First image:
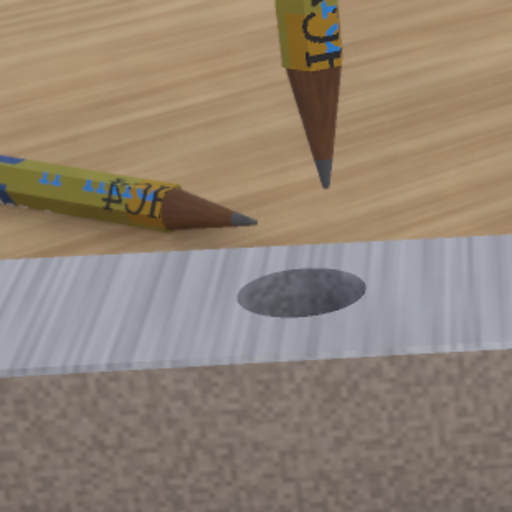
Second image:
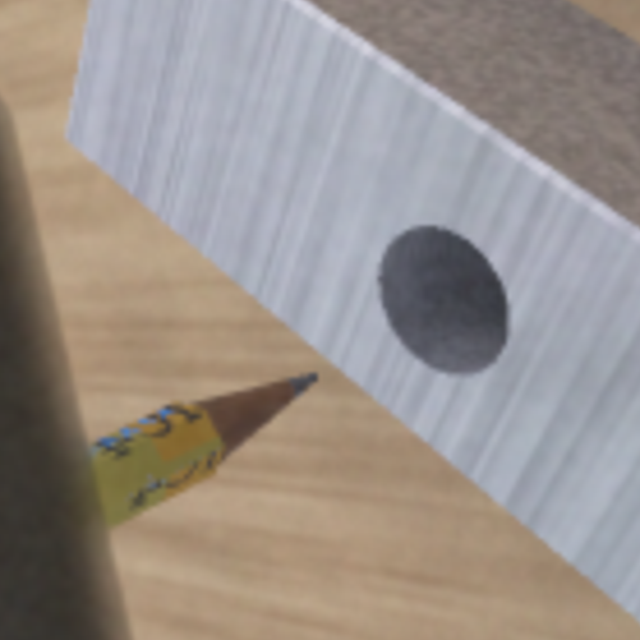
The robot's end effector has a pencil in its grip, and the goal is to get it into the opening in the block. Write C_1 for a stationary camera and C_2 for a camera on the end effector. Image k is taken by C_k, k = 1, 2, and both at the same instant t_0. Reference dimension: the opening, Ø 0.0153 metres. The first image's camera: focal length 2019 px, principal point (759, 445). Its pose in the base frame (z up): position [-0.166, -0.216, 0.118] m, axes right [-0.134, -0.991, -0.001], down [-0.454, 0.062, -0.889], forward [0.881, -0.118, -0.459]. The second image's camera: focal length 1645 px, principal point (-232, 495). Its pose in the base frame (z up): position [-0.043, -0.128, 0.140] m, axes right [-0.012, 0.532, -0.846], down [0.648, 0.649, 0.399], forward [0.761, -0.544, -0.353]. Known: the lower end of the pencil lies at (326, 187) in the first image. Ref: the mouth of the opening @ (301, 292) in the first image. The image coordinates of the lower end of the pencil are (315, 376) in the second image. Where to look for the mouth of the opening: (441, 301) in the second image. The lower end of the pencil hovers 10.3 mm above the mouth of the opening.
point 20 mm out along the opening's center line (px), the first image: (283, 132)
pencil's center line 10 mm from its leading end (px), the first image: (318, 108)
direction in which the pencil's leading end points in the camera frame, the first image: [0.00, 0.89, 0.46]
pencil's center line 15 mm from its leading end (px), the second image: (201, 435)
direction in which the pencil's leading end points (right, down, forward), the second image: [0.85, -0.40, 0.35]
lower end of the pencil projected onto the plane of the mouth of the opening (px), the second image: (390, 338)
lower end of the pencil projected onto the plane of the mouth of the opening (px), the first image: (334, 266)

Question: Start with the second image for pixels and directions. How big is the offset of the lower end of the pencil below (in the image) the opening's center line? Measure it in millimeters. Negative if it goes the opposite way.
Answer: 0.9

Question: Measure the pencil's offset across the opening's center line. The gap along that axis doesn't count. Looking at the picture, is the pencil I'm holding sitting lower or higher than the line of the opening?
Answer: lower

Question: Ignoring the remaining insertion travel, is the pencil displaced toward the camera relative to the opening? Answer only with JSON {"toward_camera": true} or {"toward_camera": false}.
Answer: {"toward_camera": false}
